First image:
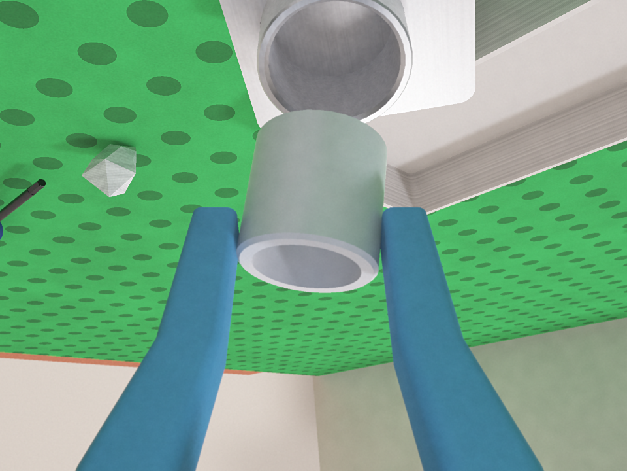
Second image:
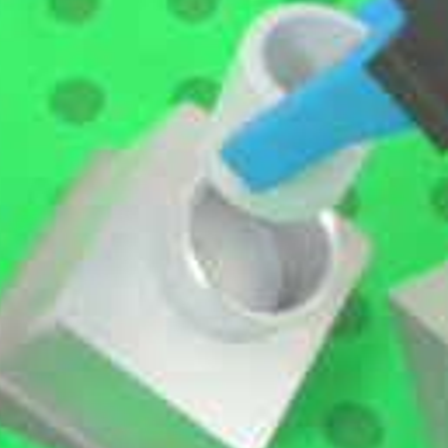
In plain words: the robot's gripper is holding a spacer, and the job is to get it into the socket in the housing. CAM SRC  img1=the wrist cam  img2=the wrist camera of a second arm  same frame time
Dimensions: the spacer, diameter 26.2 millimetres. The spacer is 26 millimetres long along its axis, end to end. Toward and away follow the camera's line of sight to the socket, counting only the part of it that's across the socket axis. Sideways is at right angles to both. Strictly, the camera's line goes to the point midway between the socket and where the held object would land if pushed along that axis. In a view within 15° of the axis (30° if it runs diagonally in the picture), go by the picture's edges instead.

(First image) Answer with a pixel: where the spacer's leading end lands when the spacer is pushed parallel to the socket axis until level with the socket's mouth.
[320, 108]

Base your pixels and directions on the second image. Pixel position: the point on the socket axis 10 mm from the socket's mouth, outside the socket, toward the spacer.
[292, 220]

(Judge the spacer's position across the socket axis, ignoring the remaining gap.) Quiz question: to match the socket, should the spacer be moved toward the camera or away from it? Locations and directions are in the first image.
Toward it

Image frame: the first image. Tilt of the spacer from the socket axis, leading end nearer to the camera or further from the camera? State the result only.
nearer

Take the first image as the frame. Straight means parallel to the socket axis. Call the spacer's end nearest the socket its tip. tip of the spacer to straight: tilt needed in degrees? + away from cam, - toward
+19°

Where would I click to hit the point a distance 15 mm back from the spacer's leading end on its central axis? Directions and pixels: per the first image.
[312, 216]

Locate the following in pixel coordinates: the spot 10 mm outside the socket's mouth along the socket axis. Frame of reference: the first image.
[336, 94]

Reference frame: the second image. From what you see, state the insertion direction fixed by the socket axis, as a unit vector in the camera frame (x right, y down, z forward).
[-0.35, 0.21, 0.91]

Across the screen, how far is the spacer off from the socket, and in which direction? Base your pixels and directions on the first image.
3 mm to the left

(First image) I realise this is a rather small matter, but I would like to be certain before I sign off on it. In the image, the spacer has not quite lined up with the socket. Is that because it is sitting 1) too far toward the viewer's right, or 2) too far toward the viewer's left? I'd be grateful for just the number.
2

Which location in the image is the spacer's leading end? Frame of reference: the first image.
[321, 150]

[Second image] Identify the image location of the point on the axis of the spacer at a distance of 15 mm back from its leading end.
[301, 104]

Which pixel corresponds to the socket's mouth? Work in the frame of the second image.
[265, 237]

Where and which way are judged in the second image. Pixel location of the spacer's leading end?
[274, 160]

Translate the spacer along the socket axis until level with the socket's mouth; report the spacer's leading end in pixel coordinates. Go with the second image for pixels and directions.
[236, 186]

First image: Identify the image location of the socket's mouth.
[334, 67]

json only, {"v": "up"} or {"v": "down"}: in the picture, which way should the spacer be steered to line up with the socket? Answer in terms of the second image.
{"v": "down"}
